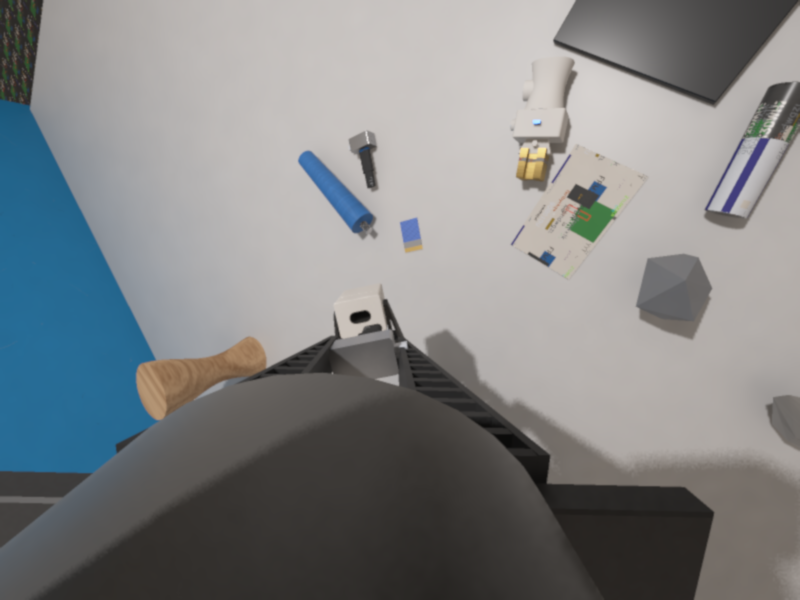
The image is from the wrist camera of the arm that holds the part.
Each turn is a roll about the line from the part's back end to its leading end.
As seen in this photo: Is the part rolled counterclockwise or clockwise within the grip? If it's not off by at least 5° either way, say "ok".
counterclockwise
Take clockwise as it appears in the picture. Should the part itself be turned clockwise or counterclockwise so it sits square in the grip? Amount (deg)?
14° clockwise
